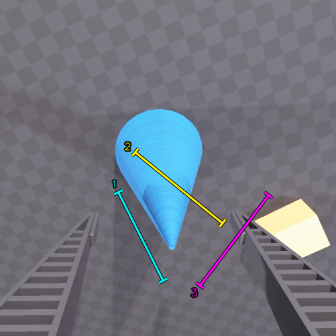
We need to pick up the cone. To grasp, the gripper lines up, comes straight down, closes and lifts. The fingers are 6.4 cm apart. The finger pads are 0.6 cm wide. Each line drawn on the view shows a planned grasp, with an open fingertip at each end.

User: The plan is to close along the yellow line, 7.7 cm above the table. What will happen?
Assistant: It slips out as the fingers close.
